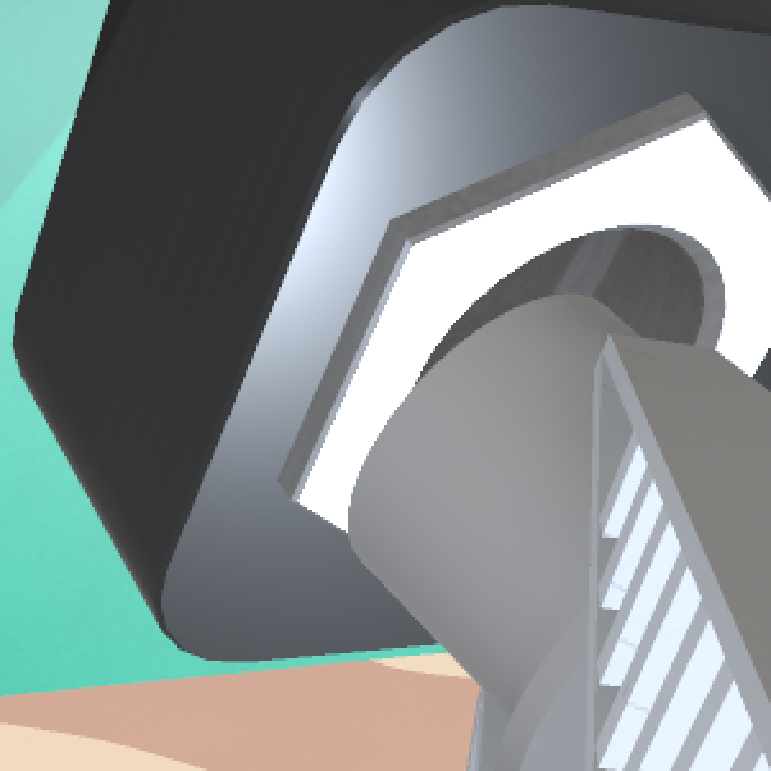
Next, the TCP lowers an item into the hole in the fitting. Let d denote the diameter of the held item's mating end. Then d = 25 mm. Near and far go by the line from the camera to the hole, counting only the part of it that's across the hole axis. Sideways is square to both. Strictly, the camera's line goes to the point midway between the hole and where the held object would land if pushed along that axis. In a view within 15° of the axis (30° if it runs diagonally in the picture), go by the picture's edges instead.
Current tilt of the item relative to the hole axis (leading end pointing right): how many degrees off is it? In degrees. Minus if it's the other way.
-8

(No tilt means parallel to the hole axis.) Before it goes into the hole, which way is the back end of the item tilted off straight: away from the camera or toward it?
The back end is tilted 9° away from the camera.

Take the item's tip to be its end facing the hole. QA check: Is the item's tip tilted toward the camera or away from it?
The tip is tilted 9° toward the camera.

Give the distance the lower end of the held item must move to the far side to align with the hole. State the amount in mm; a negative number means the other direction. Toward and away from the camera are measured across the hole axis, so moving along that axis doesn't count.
14

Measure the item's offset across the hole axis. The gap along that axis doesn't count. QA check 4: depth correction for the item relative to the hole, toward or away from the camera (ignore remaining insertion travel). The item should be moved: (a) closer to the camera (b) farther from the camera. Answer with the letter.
b
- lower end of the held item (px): (485, 438)
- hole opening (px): (565, 380)
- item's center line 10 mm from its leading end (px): (577, 527)
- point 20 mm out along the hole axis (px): (702, 550)
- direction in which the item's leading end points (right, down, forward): [-0.60, -0.66, 0.45]
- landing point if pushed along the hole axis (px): (421, 352)
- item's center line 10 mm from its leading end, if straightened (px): (555, 532)
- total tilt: 12°
